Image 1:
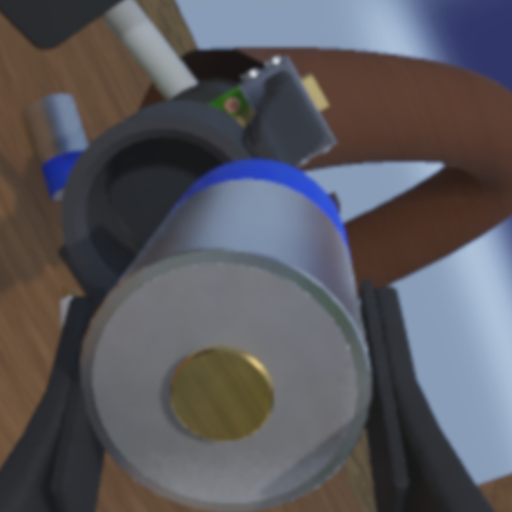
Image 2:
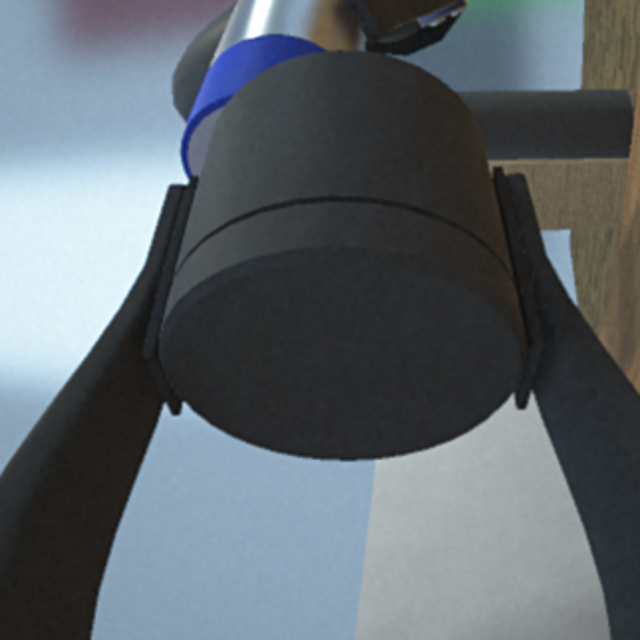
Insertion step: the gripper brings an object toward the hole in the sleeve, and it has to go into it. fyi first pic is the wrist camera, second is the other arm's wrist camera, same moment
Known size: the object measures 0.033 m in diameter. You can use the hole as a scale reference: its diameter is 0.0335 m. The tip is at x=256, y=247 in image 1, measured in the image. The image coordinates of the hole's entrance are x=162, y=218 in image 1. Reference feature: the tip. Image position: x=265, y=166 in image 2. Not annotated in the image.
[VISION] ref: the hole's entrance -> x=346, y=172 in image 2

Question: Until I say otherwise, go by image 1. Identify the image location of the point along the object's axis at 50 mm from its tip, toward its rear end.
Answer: x=231, y=353

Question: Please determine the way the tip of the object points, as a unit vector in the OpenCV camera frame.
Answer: [0.09, -0.35, 0.93]

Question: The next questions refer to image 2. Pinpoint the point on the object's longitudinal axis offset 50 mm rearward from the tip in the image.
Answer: x=297, y=33

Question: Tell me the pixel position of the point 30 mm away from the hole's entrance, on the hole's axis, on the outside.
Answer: x=349, y=73

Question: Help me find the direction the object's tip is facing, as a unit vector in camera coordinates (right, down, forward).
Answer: [-0.04, 0.70, -0.72]

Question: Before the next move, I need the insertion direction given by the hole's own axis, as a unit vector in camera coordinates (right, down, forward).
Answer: [0.00, 0.67, -0.74]

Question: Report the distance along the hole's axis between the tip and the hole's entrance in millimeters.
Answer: 16.3 mm

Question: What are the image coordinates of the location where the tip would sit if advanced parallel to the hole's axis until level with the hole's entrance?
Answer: x=255, y=226

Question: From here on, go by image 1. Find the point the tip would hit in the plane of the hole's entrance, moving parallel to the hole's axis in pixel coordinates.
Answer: x=257, y=226

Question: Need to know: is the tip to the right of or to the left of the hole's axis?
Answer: Right

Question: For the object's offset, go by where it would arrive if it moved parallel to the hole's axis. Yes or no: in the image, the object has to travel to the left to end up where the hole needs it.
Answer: Yes

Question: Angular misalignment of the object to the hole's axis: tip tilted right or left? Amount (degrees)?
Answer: Right, 3°

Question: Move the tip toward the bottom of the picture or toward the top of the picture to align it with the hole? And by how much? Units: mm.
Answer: Up, 1.5 mm

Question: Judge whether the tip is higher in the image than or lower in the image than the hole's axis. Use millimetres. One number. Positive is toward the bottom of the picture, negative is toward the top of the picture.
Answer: 1.5

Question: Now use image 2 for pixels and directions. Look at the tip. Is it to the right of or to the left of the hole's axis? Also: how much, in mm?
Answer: Left, 13.8 mm

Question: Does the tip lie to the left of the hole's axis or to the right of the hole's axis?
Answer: Left
